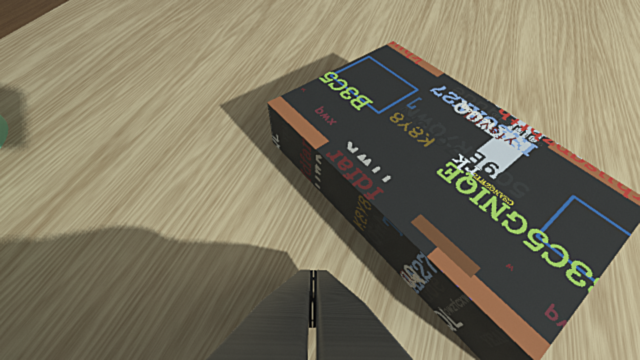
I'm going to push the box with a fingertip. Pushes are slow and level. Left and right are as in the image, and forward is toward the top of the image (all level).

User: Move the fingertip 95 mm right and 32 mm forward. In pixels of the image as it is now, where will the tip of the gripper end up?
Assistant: (487, 227)

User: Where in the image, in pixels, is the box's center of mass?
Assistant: (431, 167)

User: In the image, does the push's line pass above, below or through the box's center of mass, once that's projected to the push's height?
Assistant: Below it

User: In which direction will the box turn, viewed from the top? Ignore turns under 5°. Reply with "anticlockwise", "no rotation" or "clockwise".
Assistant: anticlockwise

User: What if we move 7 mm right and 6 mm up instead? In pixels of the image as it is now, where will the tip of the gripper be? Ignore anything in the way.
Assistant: (328, 280)

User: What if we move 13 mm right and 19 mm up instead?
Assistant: (342, 270)

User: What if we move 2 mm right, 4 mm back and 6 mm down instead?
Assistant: (316, 295)
